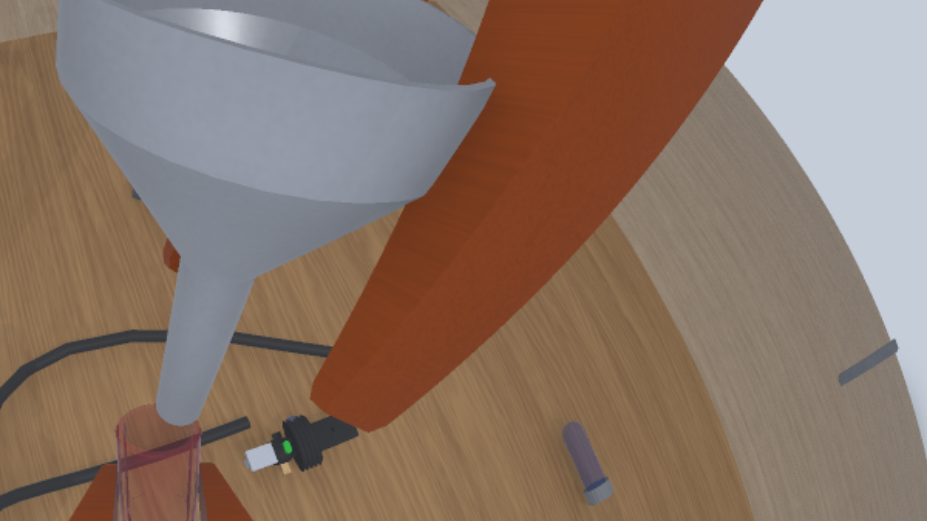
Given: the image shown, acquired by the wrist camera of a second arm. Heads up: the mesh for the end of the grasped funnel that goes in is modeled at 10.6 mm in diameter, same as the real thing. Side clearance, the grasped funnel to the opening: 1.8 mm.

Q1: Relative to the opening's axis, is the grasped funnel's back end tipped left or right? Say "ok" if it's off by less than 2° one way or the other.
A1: right

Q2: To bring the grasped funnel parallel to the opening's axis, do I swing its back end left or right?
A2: left

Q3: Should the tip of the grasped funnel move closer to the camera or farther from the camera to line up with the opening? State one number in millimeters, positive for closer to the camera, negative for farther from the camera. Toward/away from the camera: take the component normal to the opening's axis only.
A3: -5.4

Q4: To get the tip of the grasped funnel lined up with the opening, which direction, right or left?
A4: left

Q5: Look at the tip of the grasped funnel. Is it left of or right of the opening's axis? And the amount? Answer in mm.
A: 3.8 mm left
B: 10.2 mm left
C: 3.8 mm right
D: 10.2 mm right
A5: C

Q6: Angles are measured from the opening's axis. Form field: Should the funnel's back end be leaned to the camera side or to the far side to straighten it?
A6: The back end should be leaned 21° to the far side.

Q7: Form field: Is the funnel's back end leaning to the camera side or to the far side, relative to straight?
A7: The back end leans 21° to the camera side.

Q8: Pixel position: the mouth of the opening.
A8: [158, 428]

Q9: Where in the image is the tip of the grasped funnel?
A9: [178, 405]

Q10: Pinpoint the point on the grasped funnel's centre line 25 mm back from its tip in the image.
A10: [203, 318]

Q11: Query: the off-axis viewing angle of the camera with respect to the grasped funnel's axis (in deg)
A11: 33

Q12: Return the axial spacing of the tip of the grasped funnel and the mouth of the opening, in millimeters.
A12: 9.9

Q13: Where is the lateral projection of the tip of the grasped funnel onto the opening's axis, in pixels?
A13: [158, 388]

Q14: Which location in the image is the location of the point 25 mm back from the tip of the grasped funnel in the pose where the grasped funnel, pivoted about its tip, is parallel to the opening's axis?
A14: [181, 281]

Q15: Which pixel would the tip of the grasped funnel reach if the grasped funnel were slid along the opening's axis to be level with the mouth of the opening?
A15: [177, 446]

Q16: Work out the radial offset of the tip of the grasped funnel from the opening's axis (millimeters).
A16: 6.7
